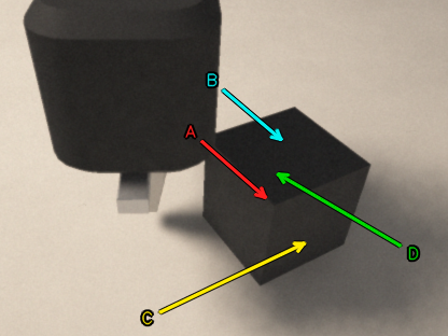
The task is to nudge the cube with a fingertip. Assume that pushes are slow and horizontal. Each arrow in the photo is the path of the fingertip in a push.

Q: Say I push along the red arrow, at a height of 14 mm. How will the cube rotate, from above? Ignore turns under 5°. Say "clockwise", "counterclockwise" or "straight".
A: straight
